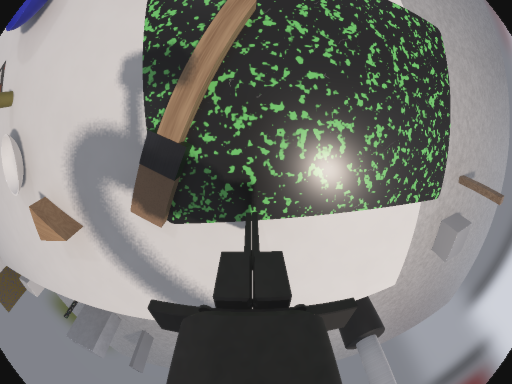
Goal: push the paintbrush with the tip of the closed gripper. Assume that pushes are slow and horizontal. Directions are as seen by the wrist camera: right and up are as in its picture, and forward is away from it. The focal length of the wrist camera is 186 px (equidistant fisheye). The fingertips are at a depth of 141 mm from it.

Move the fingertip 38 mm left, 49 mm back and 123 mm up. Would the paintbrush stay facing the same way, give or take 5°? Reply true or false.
false
